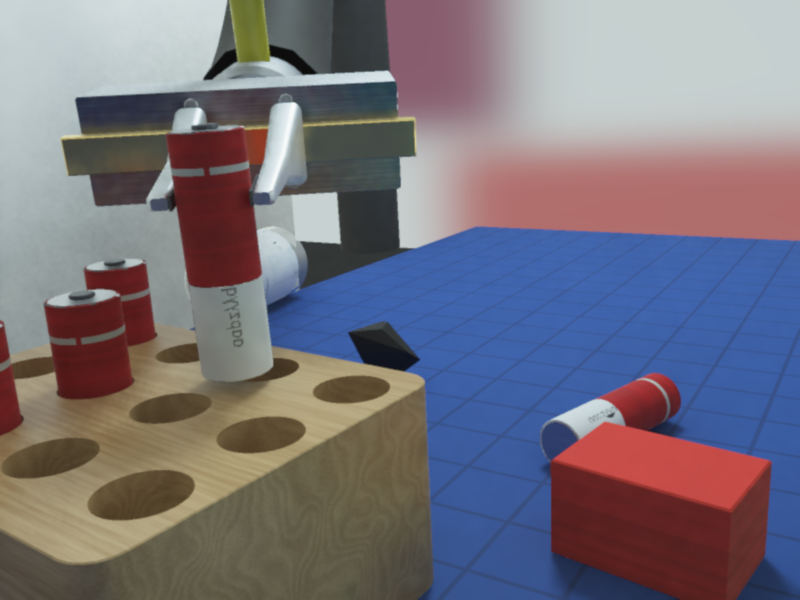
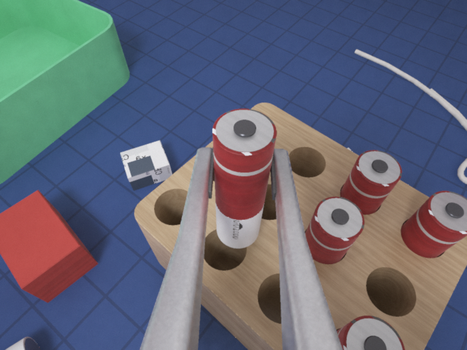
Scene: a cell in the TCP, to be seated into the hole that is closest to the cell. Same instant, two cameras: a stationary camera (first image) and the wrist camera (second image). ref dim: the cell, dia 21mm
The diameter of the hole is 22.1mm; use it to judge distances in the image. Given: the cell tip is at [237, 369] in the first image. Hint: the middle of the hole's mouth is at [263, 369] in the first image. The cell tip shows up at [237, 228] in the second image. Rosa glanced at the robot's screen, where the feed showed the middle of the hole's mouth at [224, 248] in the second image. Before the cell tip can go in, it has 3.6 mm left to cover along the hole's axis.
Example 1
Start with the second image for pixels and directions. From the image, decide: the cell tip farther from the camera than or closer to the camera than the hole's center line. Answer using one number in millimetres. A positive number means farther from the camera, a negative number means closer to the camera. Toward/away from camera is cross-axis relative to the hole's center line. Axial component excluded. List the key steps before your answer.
The second image: tip at [237, 228], hole at [224, 248]
The first image: tip at [237, 369], hole at [263, 369]
Let g be the gap along the axis, d the offset away from the second image's camera, and s the offset to the right in the second image
s ≈ 6.8 mm
In the second image it looks 8.9 mm out along the axis: 0.37 g + 0.93 d - 0.05 s = 8.9
In the first image it looks 0.9 mm out along the axis: 0.95 g - 0.32 d + 0.03 s = 0.9
Solving: g = 3.6 mm, d = 8.5 mm
Final answer: 8.5
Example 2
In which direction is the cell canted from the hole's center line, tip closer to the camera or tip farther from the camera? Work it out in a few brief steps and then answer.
Tip at [237, 228]
50 mm back along its center line: [242, 167]
If it were straight, that would be at [239, 171]
The difference has a component of 4.1 px farther from the camera
At about 2.2 px/mm, that's 4.1 / 2.2 = 1.9 mm
Its back end leans asin(1.9 / 50) = 2° that way, so its tip points closer to the camera
Final answer: closer
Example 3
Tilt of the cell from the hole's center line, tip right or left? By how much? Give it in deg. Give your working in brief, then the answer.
Tip at [237, 228]
50 mm back along its center line: [242, 167]
If it were straight, that would be at [239, 171]
The difference has a component of 2.9 px right
At about 2.69 px/mm, that's 2.9 / 2.69 = 1.1 mm
Its back end leans asin(1.1 / 50) = 1° that way, so its tip points left
Final answer: left, 1 deg
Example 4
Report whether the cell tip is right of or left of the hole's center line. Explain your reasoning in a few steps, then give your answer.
Tip at [237, 228], hole at [224, 248]
Gap along the axis ≈ 3.6 mm
Pushed straight in, it lands at [237, 232]
Its miss has a component of 13.6 px right
Scale that way ≈ 2.01 px/mm
Offset = 13.6 / 2.01 = 6.8 mm
Final answer: right
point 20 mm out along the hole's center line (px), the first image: [257, 306]
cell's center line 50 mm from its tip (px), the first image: [215, 202]
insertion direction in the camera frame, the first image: [0.05, 0.97, 0.25]
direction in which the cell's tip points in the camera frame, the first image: [0.07, 0.96, 0.29]
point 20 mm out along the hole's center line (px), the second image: [223, 231]
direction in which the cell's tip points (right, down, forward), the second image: [-0.02, 0.59, 0.81]
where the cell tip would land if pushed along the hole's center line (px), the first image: [239, 380]
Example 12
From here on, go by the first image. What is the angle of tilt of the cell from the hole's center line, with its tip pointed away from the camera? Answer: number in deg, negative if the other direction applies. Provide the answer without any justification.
2
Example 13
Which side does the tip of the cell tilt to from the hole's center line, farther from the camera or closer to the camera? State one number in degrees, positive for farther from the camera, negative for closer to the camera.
2
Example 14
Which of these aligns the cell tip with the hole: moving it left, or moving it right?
right
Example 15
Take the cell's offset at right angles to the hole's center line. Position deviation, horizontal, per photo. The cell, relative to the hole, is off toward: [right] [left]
Left
